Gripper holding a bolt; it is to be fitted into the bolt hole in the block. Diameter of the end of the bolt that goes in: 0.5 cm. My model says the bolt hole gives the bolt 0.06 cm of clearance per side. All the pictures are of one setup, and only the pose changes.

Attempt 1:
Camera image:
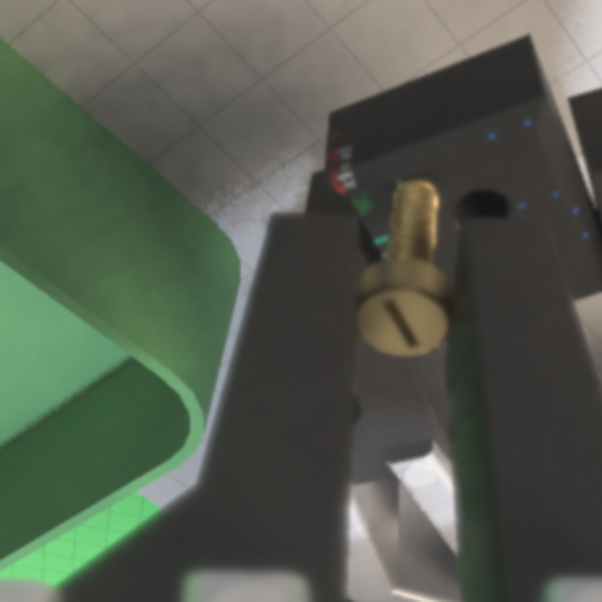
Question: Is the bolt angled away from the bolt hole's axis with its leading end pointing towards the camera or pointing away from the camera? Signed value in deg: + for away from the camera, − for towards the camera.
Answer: 2

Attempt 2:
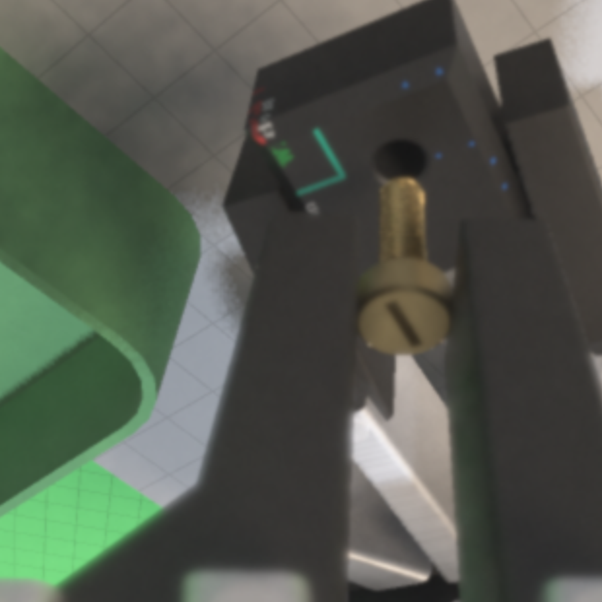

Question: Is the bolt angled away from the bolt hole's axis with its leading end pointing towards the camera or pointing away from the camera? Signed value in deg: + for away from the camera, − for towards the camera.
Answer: 0

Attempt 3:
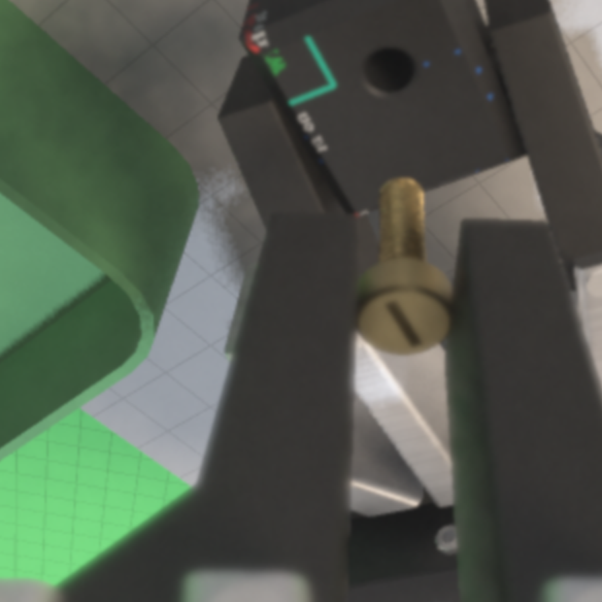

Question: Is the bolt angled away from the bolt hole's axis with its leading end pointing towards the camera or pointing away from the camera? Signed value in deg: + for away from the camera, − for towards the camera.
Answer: 0

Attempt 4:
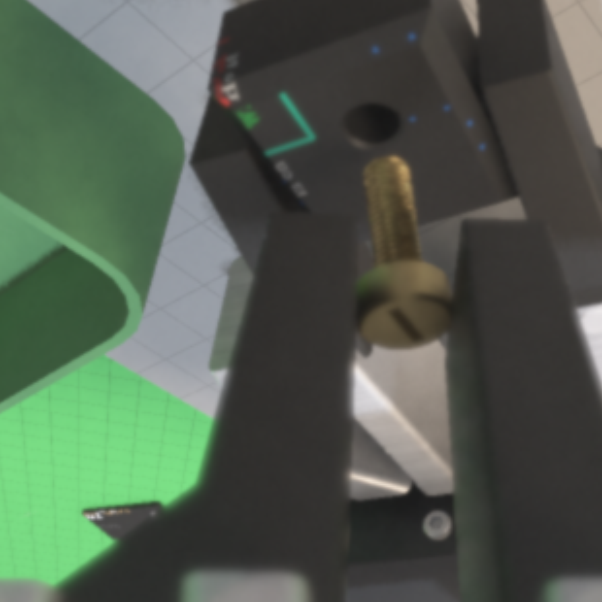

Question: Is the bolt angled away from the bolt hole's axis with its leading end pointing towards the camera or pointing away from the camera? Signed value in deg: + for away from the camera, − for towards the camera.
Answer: 0

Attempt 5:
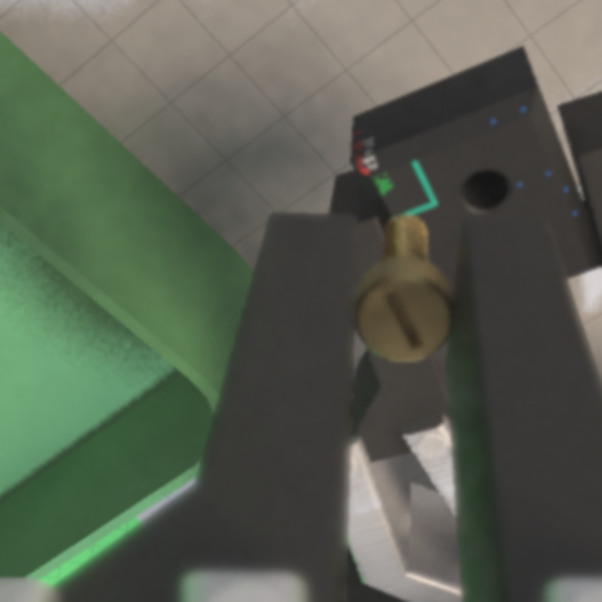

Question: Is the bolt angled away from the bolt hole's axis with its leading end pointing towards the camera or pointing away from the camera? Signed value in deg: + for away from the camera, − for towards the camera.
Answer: 10

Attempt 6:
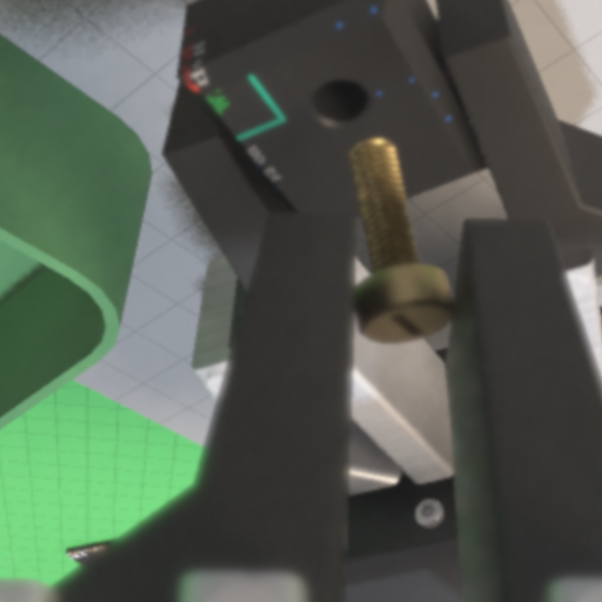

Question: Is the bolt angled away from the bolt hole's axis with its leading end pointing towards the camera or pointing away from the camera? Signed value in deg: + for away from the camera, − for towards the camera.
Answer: -13
